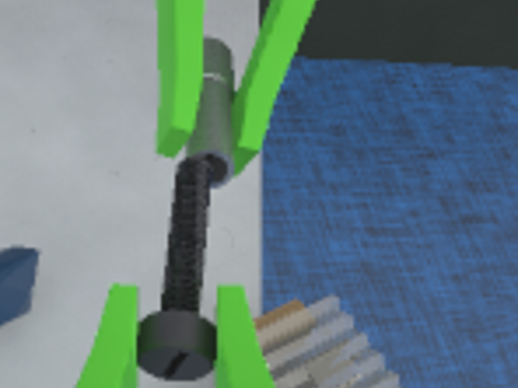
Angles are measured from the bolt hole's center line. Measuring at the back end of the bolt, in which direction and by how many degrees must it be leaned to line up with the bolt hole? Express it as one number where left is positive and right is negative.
-4°

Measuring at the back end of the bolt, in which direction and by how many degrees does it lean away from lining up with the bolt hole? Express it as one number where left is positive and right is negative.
+4°

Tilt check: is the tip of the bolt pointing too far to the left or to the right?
right

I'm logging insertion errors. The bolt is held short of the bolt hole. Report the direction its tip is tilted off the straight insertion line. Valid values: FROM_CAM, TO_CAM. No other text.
TO_CAM

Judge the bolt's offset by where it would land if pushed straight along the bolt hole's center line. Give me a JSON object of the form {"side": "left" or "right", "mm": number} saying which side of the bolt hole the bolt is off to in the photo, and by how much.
{"side": "left", "mm": 3}

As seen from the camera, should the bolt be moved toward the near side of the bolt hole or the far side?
far
